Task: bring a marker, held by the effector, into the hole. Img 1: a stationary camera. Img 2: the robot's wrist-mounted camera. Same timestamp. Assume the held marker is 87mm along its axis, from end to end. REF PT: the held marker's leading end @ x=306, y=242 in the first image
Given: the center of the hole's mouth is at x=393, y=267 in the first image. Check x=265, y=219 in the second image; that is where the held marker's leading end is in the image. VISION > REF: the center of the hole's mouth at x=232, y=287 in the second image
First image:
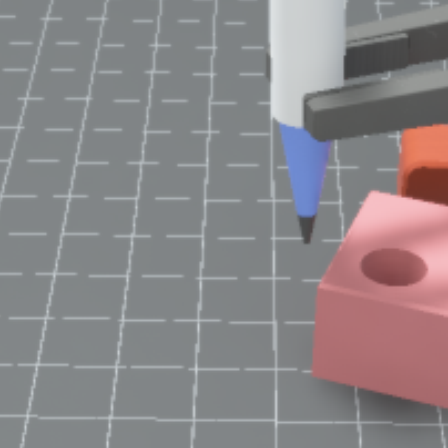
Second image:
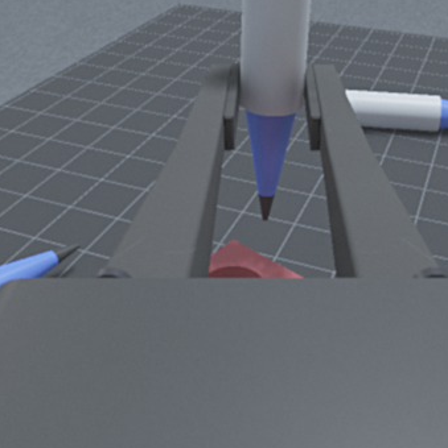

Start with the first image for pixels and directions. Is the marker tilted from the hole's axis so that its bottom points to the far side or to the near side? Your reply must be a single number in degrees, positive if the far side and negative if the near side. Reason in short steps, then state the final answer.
If it were straight, the marker would be seen about 57° from end-on
It's seen about 58° from end-on
Its upper end leans 58 - 57 = 1° to the far side, so its bottom points to the near side
=> -1

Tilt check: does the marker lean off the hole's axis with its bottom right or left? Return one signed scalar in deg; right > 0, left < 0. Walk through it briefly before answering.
Bottom at x=306, y=242
50 mm back along its center line: x=307, y=50
If it were straight, that would be at x=317, y=52
The difference has a component of 9.9 px left
At about 4.5 px/mm, that's 9.9 / 4.5 = 2.2 mm
Its upper end leans asin(2.2 / 50) = 3° that way, so its bottom points right
=> +3

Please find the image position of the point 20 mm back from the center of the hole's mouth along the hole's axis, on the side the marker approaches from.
x=401, y=197

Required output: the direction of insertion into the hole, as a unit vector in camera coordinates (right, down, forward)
[-0.03, 0.75, 0.67]

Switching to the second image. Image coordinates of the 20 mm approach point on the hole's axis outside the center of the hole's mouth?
x=231, y=222

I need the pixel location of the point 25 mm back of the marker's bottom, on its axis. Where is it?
x=269, y=138

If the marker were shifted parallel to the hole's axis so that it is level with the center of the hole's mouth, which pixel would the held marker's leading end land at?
x=265, y=238

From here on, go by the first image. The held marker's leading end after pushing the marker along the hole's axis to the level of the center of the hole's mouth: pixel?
x=305, y=264
